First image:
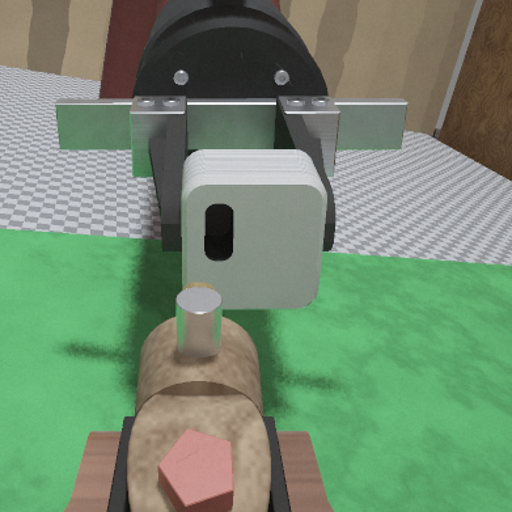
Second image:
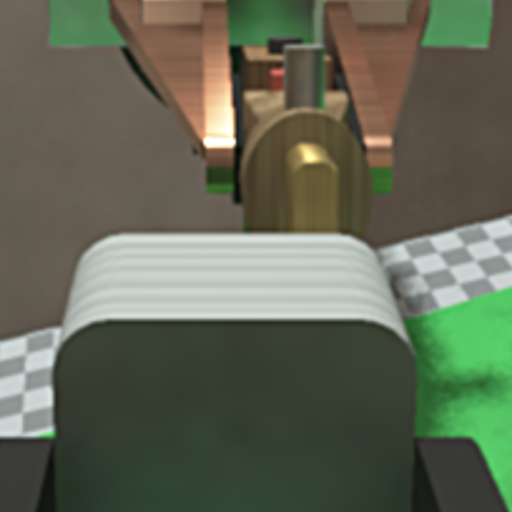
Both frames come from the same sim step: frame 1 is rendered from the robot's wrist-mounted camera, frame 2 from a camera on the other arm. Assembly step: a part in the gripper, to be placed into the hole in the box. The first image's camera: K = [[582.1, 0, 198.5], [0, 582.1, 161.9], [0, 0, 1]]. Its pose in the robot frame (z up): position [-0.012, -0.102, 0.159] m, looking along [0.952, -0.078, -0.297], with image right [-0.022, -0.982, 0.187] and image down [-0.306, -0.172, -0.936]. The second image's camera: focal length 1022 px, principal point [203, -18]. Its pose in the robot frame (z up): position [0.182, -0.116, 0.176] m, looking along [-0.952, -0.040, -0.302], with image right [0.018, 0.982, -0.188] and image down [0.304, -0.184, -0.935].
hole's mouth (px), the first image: [219, 233]
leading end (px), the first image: [199, 309]
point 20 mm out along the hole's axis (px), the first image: [223, 291]
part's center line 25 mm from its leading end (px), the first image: [199, 461]
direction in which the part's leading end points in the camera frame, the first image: [0.00, -0.56, 0.83]
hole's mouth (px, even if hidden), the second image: [301, 344]
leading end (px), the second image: [315, 212]
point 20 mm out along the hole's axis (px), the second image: [285, 248]
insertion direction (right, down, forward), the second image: [0.00, 0.21, -0.98]
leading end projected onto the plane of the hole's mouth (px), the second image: [345, 331]
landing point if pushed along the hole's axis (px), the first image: [198, 227]

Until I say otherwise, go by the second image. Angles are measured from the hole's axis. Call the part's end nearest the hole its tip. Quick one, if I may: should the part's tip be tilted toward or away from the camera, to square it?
Away

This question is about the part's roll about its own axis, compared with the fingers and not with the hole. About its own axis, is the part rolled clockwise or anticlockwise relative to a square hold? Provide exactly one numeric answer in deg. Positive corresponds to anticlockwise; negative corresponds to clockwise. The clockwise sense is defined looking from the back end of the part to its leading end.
0

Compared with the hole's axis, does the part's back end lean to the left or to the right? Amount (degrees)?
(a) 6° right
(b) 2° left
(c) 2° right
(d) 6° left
b

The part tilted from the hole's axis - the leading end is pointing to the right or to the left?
right

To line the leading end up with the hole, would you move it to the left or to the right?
left

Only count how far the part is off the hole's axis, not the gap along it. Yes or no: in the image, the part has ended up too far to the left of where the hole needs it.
No

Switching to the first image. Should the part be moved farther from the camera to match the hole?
Yes
